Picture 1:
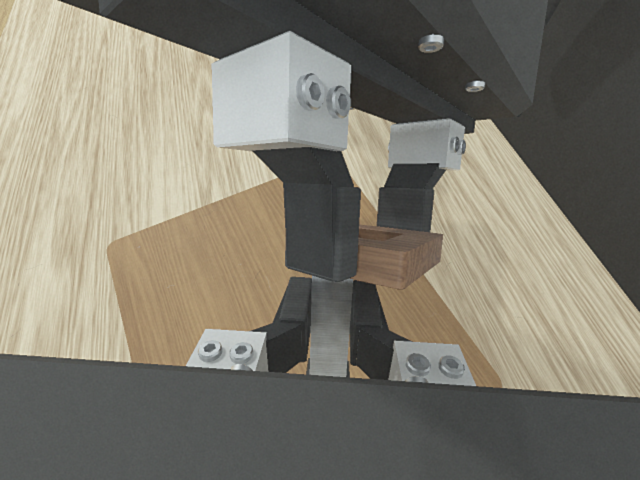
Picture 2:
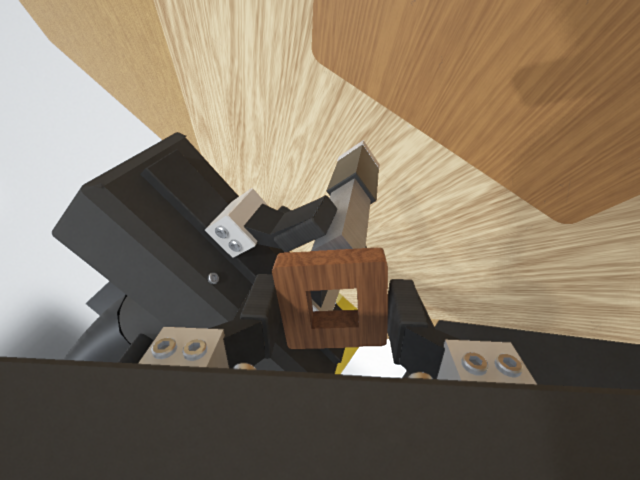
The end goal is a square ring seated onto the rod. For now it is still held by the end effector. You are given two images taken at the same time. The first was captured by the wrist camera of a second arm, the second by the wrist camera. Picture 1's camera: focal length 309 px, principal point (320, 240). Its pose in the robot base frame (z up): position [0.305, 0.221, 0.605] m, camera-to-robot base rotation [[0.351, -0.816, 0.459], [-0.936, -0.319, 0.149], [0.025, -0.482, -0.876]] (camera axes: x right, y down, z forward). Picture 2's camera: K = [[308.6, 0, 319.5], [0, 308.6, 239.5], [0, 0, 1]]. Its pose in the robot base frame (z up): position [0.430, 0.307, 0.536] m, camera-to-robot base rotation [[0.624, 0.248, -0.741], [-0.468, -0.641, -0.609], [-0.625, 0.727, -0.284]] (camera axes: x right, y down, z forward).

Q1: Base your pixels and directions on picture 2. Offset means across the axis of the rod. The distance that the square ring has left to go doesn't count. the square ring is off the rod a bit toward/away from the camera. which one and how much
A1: away, 13.8 mm

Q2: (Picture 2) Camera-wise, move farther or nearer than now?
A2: Nearer

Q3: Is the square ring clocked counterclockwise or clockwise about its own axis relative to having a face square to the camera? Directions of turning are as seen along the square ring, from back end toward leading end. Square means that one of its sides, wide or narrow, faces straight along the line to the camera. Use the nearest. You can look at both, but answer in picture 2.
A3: counterclockwise

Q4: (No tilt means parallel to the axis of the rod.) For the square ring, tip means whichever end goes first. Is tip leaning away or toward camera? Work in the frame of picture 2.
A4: away

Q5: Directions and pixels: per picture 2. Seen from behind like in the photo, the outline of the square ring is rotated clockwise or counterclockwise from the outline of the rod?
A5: clockwise

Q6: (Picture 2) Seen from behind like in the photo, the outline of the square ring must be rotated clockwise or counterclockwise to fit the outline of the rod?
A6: counterclockwise

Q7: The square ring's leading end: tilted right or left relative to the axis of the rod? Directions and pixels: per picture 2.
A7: left

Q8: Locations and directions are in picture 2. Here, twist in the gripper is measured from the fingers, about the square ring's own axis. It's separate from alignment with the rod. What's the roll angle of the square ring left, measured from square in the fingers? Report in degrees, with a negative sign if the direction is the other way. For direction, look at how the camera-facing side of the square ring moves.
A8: 6

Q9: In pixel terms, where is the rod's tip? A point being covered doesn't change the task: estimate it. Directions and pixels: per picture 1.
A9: (333, 263)

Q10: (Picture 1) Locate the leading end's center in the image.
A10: (366, 262)

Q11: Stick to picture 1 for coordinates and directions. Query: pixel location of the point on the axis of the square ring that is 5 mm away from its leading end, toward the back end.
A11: (367, 247)

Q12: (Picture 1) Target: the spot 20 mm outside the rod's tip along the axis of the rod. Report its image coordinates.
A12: (335, 208)

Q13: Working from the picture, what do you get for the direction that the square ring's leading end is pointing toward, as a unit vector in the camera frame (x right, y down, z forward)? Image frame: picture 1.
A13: [-0.03, 0.98, 0.18]

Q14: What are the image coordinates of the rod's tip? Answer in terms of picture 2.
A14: (337, 256)

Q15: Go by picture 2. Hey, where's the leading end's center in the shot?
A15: (333, 292)

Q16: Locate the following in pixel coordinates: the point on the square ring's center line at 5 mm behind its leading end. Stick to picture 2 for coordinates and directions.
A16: (333, 301)

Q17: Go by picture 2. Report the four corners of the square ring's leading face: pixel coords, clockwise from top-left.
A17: (276, 252), (384, 246), (384, 328), (291, 331)

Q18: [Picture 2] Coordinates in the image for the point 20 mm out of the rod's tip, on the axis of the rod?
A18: (328, 294)

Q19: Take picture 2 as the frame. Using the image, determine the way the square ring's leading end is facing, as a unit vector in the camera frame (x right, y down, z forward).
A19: [0.06, -0.48, 0.88]

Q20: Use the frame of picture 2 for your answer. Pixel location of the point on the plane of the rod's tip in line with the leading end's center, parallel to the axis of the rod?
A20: (335, 284)

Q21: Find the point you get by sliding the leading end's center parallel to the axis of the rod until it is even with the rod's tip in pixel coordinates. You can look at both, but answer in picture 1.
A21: (365, 275)
